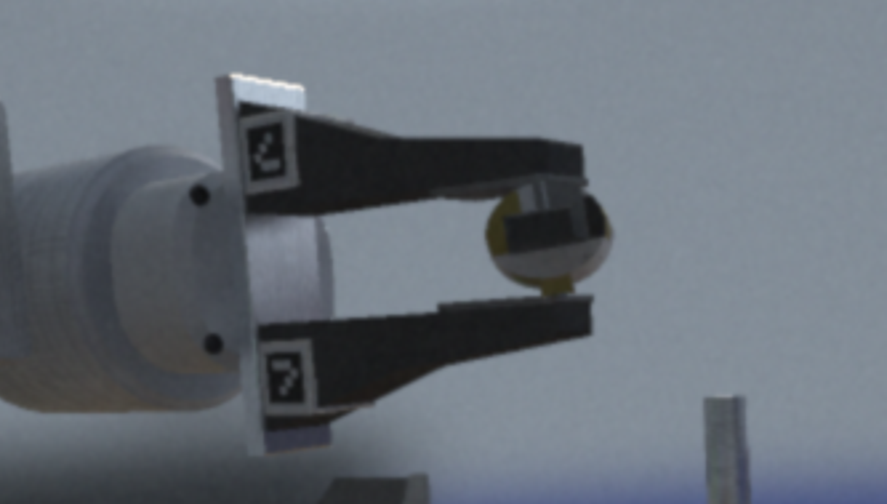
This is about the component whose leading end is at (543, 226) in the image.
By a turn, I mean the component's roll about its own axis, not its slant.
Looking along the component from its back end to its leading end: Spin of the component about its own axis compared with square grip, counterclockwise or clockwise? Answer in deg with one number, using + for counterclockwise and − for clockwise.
-6.9
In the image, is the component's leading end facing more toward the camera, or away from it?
Toward
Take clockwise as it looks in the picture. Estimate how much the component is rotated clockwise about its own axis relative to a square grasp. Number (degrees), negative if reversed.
-6.9
